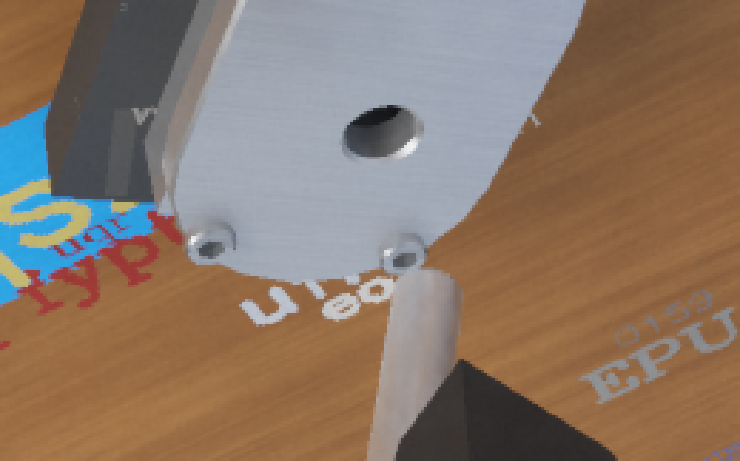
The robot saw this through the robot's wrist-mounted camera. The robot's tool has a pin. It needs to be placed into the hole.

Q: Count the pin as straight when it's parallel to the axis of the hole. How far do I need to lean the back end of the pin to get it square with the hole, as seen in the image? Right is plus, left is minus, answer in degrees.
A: 21°
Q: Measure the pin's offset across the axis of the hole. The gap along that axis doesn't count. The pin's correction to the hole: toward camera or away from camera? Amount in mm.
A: Away from camera, 0.8 mm.
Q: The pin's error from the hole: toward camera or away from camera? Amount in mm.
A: Toward camera, 0.8 mm.
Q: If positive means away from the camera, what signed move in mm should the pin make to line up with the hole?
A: +0.8 mm
